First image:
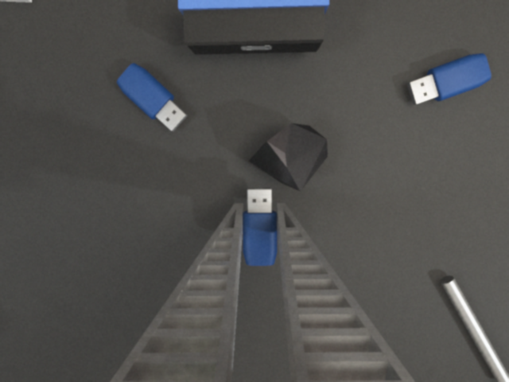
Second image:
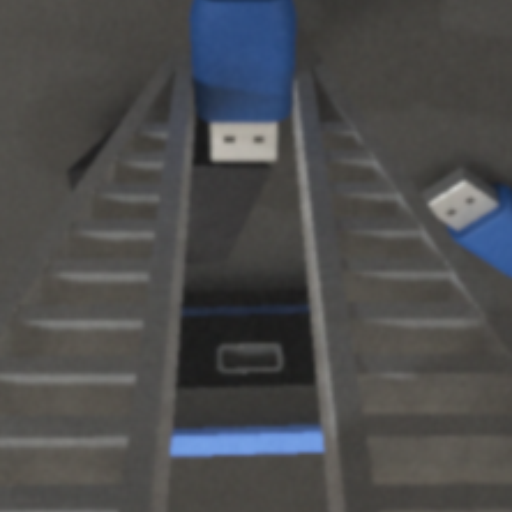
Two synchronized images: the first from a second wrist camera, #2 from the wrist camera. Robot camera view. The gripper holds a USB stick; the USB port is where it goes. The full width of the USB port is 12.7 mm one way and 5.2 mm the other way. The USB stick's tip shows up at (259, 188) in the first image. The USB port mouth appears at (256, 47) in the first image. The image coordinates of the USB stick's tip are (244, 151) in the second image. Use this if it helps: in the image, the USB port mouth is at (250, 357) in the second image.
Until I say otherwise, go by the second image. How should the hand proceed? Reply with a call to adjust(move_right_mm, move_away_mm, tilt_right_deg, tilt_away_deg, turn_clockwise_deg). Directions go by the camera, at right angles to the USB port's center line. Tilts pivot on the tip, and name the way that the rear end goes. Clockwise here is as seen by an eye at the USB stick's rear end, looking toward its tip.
adjust(0.9, 0.0, 0, 0, -1)
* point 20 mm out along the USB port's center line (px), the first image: (256, 90)
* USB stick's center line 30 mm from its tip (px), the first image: (260, 246)
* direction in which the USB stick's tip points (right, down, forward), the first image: [-0.01, -0.99, -0.13]
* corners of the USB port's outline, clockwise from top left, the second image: (221, 348), (277, 346), (278, 367), (222, 368)
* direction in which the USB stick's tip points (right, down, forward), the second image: [0.02, 0.78, 0.63]
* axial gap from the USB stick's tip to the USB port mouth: 67.9 mm
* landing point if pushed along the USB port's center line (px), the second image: (246, 357)
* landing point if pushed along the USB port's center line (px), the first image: (258, 47)
